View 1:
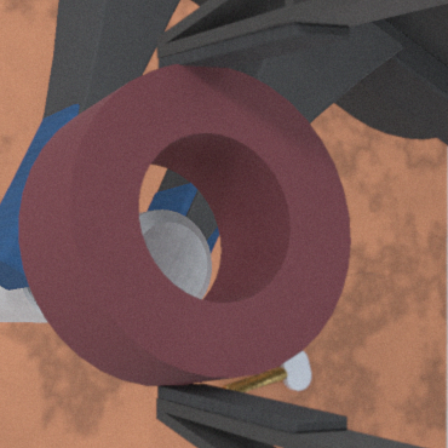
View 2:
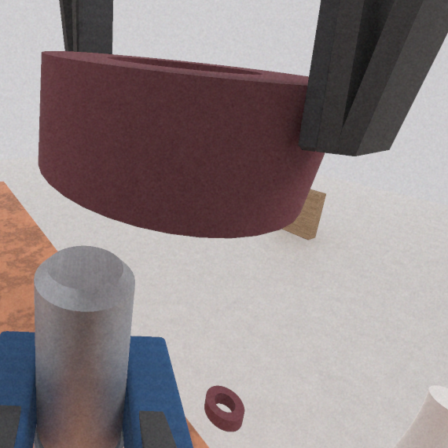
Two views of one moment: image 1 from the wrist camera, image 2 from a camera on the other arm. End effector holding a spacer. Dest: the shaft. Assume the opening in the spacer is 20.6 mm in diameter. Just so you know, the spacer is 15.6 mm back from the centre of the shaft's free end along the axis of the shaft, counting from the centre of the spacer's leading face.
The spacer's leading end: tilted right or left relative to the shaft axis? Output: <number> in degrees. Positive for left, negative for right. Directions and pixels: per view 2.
4
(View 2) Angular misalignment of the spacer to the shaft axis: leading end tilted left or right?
Left
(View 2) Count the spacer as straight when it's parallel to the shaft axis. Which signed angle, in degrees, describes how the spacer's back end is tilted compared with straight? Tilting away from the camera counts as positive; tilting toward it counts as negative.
-6°
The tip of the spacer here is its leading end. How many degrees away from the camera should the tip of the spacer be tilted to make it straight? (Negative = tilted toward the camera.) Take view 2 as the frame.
-6°
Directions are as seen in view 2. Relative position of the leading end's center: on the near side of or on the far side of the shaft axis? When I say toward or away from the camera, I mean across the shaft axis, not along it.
Far side
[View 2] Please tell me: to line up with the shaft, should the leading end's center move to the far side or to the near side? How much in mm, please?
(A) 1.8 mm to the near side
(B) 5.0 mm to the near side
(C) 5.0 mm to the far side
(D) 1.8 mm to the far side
B
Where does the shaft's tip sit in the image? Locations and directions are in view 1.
(170, 264)
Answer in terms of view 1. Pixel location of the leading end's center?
(152, 240)
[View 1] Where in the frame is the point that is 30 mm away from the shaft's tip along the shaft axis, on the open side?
(294, 254)
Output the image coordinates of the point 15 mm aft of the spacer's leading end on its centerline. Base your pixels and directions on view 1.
(213, 217)
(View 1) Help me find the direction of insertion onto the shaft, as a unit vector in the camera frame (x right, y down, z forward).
[-0.33, 0.06, 0.94]
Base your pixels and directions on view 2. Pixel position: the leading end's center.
(160, 168)
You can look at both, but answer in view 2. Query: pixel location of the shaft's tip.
(85, 265)
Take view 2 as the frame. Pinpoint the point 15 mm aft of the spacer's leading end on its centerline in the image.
(179, 69)
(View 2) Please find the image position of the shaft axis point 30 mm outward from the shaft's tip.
(92, 69)
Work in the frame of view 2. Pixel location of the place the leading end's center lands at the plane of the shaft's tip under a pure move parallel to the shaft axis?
(151, 255)
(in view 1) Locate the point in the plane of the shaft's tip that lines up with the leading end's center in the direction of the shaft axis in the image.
(98, 247)
